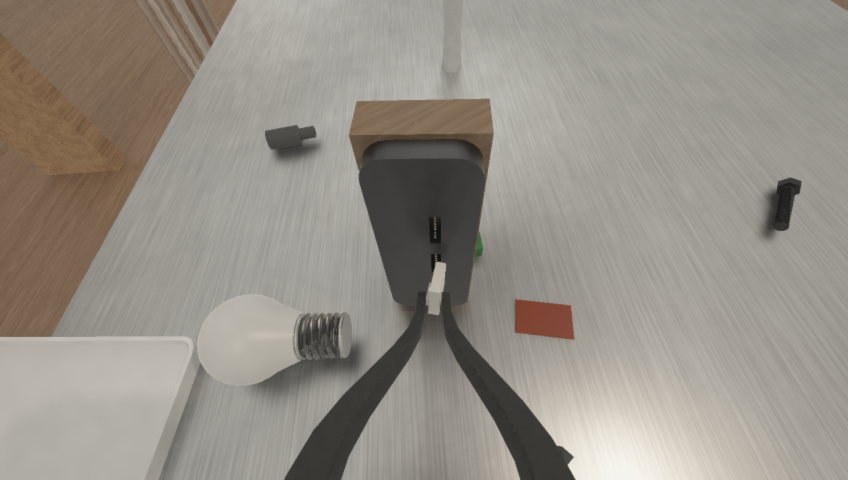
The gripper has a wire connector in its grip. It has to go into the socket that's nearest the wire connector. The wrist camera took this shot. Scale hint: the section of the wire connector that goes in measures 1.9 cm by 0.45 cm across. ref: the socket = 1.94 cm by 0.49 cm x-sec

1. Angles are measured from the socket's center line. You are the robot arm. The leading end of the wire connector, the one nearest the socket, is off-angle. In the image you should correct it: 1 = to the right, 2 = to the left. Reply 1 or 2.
2

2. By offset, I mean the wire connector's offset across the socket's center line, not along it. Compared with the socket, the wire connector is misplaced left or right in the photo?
Right

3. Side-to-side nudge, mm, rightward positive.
-2.1 mm

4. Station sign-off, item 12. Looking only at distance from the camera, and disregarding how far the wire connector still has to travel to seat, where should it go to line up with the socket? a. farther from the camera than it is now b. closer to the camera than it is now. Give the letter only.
a

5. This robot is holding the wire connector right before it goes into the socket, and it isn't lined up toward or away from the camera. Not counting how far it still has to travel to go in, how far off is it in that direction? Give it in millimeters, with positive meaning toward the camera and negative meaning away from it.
+2.2 mm

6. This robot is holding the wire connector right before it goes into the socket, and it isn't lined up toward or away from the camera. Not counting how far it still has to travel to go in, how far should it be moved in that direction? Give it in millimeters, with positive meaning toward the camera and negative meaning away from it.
-2.2 mm

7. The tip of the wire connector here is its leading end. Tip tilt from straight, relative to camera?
5° away from the camera.

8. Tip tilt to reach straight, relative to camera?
5° toward the camera.

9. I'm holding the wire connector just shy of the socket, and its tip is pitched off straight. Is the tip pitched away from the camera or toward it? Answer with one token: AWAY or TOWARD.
AWAY
